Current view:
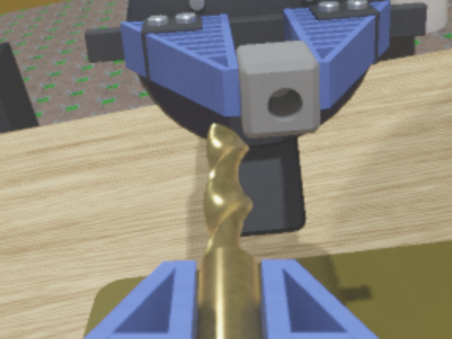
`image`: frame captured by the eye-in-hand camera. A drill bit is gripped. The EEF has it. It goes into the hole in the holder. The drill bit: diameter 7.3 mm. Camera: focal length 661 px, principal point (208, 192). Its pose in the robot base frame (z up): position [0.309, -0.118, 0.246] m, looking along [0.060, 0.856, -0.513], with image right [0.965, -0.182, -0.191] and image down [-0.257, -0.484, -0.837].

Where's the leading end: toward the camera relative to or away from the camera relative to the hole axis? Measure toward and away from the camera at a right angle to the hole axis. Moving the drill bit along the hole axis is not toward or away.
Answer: Toward

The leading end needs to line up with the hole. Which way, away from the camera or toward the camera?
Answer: Away

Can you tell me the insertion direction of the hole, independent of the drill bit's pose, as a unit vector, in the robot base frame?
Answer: [0.15, 0.98, -0.09]

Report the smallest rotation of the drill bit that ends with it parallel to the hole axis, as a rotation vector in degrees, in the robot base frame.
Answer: [-4, 1, 3]

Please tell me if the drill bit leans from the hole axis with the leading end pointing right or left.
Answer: Right

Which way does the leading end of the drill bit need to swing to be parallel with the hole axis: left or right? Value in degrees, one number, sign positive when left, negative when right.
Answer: 3

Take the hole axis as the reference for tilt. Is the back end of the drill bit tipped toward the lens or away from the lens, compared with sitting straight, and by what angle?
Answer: Away from the lens, 4°

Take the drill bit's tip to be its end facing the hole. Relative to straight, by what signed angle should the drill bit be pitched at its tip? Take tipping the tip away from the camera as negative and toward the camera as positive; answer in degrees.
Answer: -4°

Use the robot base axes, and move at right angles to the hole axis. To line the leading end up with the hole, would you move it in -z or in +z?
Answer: -z

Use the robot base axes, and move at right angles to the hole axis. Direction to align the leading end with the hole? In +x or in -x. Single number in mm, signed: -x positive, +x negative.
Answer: -13
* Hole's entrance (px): (285, 104)
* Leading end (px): (227, 137)
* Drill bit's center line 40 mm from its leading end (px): (228, 280)
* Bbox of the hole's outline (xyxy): [267, 87, 302, 121]
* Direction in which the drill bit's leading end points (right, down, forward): [0.02, -0.51, 0.86]
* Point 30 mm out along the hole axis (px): (306, 160)
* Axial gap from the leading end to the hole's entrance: 26 mm
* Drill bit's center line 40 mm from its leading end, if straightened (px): (242, 258)
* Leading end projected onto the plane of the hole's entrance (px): (221, 92)
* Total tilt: 5°
